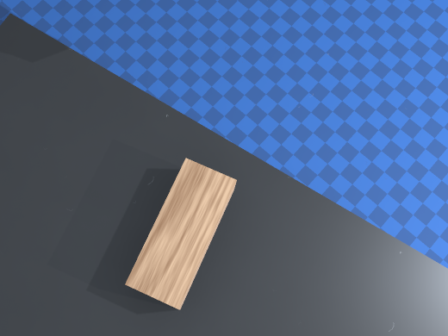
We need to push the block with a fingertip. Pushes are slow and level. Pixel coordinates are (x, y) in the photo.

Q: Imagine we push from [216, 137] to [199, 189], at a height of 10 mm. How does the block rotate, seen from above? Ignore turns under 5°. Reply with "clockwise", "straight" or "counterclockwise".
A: straight
